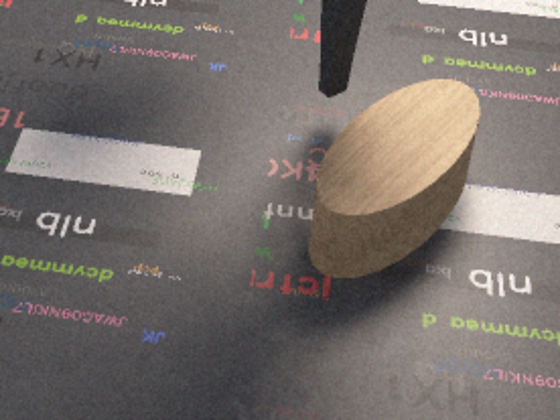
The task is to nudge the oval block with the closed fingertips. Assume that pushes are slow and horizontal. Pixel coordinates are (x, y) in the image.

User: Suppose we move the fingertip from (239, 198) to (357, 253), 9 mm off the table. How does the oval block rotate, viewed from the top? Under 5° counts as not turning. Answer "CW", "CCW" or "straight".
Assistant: CCW

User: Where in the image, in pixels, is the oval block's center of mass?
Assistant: (396, 173)

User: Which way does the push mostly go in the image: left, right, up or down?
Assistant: right
